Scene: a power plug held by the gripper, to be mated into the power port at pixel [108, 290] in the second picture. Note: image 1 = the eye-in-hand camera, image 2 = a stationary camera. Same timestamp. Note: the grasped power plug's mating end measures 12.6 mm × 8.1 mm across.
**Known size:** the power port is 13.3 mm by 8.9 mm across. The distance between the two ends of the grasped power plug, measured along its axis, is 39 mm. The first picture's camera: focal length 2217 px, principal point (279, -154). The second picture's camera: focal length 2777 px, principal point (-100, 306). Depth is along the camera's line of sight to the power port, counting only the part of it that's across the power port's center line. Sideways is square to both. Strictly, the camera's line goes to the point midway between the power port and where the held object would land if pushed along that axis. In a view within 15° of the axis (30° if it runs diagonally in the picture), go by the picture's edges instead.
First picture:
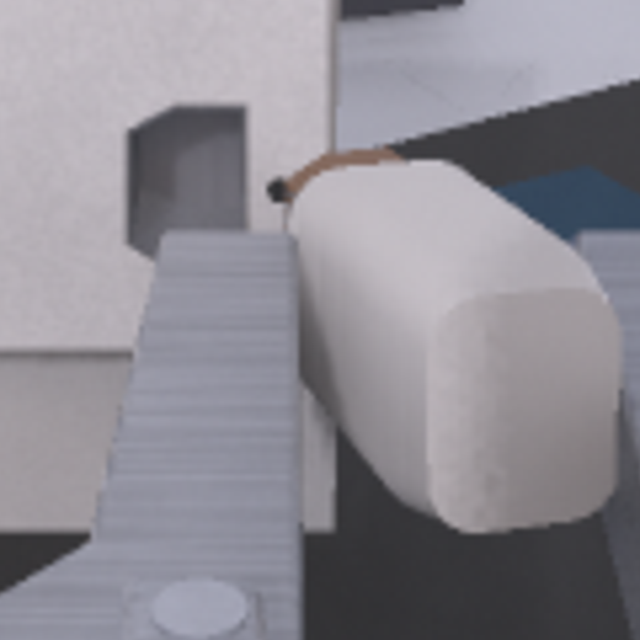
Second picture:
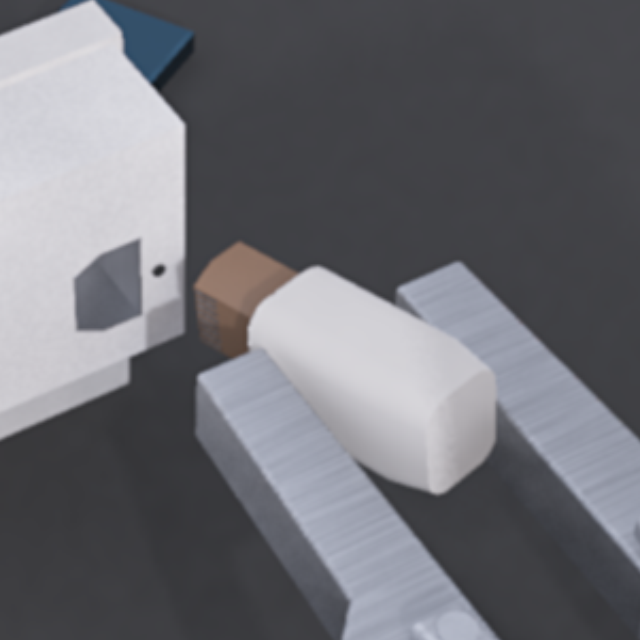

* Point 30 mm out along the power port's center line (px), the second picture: (232, 447)
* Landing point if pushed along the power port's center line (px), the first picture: (334, 191)
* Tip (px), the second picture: (219, 296)
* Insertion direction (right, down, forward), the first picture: [0.00, -0.25, 0.97]
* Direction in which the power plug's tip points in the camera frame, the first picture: [-0.26, -0.10, 0.96]
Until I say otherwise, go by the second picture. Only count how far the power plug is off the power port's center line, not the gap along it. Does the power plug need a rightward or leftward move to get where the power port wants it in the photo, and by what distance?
Leftward, 10.3 mm
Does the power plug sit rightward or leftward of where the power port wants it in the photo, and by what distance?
Rightward, 10.3 mm
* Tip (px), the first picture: (336, 232)
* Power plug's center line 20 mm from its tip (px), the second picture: (338, 362)
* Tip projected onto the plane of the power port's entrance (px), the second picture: (187, 258)
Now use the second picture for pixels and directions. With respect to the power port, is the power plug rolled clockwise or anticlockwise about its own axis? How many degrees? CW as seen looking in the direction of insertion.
0°
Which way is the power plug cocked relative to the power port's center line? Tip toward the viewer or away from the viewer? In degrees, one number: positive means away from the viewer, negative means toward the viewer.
1
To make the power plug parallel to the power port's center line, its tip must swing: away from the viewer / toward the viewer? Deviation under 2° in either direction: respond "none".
none
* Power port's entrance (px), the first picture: (187, 189)
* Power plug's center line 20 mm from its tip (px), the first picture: (420, 311)
